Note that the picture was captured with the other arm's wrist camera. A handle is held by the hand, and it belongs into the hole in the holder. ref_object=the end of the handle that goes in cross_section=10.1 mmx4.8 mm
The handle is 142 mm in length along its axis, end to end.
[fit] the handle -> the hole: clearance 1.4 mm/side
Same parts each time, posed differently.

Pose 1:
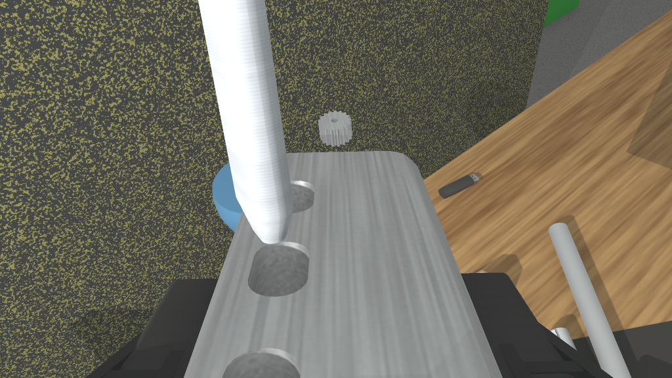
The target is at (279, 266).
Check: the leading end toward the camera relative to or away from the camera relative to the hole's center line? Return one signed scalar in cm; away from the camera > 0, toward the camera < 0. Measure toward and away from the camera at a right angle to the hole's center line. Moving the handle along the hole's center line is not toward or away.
-0.4
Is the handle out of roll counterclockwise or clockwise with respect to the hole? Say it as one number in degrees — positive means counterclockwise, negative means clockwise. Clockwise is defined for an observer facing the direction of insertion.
27
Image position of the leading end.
(268, 231)
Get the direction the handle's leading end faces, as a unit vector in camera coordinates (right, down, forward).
[0.09, 0.90, 0.42]

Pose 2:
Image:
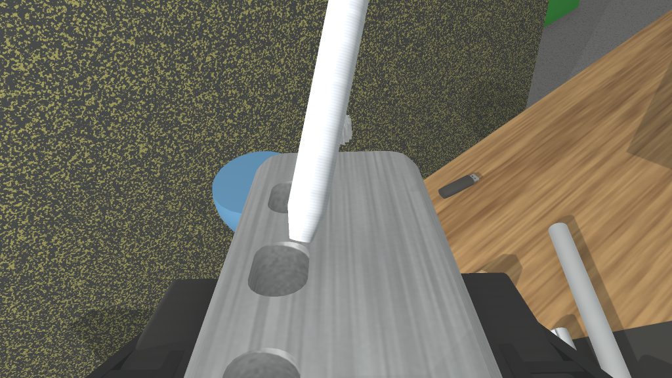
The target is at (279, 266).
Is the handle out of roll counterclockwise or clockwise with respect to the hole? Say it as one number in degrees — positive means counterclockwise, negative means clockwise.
0
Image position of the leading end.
(300, 238)
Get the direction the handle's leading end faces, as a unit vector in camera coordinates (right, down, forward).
[-0.20, 0.98, 0.02]

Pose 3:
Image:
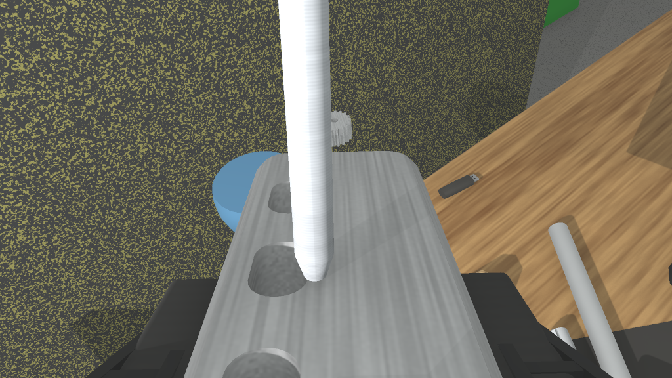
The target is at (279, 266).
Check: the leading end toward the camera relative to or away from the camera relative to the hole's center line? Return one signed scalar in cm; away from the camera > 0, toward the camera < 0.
-0.1
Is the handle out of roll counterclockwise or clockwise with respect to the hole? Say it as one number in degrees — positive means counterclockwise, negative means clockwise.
3
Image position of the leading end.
(314, 266)
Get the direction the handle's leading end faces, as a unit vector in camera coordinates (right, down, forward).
[0.02, 0.89, 0.45]

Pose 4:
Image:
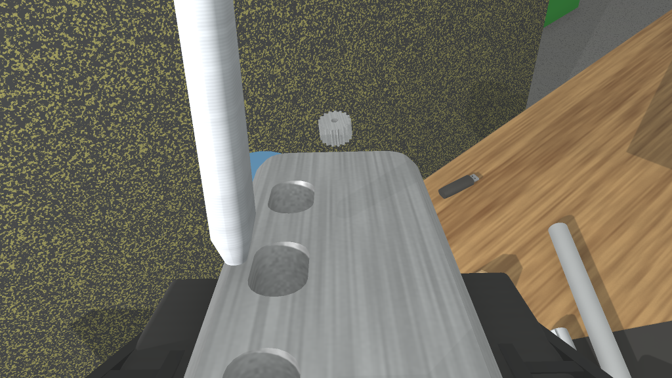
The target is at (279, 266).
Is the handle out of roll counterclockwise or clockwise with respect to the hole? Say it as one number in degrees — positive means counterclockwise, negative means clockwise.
1
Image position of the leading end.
(237, 252)
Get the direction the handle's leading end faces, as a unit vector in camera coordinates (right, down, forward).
[0.03, 0.90, 0.44]

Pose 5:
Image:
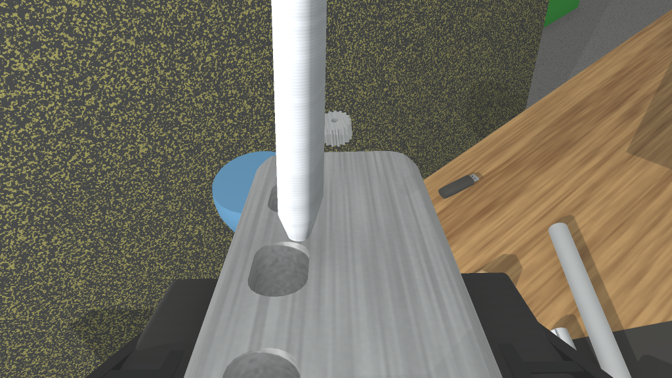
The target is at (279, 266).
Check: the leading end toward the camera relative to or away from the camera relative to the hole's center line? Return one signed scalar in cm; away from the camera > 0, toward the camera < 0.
0.4
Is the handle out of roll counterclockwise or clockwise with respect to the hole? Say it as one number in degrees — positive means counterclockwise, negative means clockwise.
-10
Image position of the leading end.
(301, 229)
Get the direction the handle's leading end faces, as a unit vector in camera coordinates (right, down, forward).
[-0.03, 0.88, 0.47]

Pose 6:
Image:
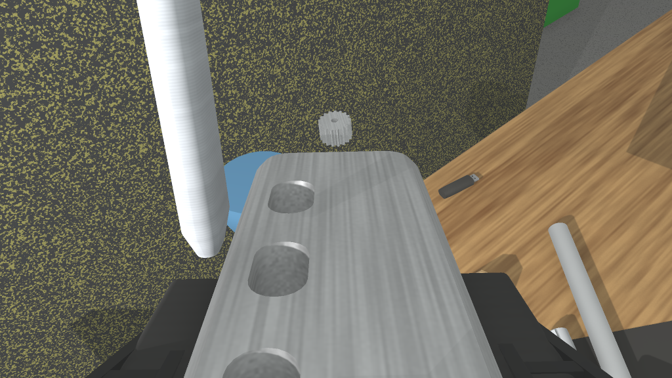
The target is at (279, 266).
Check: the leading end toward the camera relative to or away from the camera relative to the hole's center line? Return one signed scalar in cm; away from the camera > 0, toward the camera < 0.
0.4
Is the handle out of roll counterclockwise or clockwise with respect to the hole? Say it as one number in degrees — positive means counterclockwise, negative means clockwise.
-1
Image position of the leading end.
(211, 245)
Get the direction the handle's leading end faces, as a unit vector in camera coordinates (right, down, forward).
[0.04, 0.91, 0.42]

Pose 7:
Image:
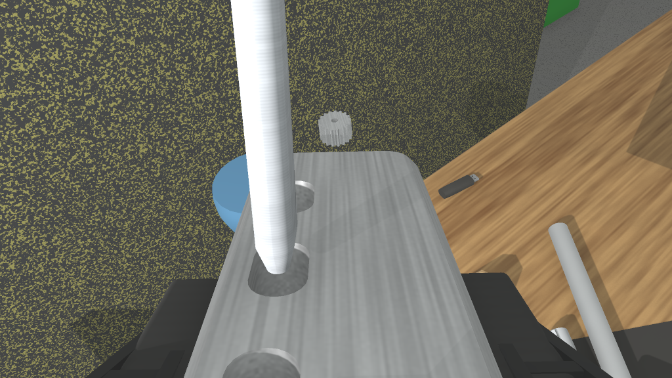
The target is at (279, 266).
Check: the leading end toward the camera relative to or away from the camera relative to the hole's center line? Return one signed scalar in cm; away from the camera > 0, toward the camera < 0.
0.0
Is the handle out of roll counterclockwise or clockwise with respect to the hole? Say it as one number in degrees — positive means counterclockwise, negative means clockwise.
0
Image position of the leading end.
(279, 260)
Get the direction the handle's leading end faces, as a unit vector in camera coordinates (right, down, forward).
[0.02, 0.91, 0.42]
